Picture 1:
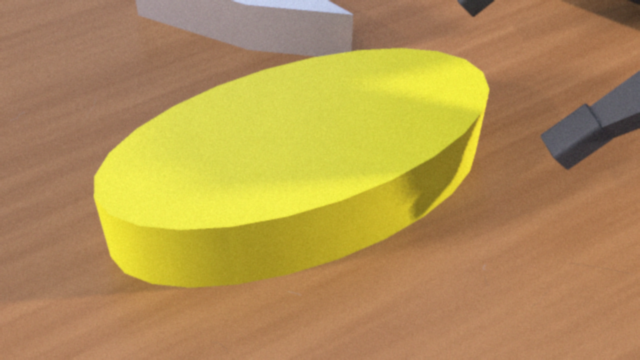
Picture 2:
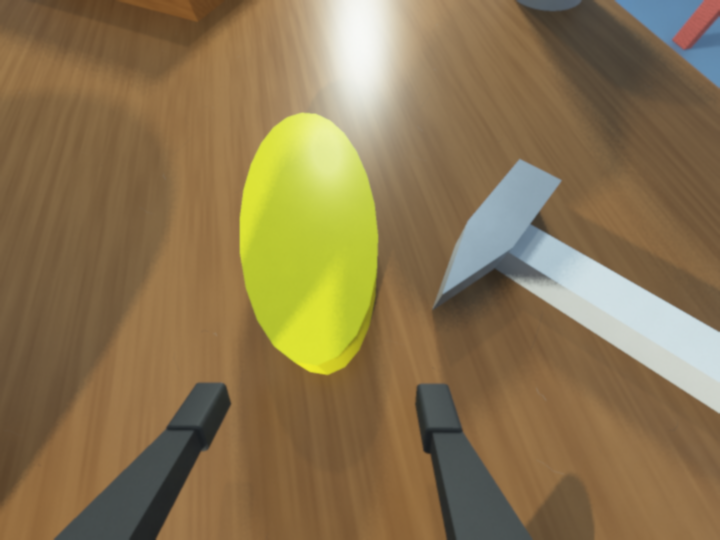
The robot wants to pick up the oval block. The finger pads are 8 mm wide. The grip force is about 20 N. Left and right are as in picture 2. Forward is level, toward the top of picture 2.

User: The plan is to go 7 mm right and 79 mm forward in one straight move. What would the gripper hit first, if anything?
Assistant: The oval block
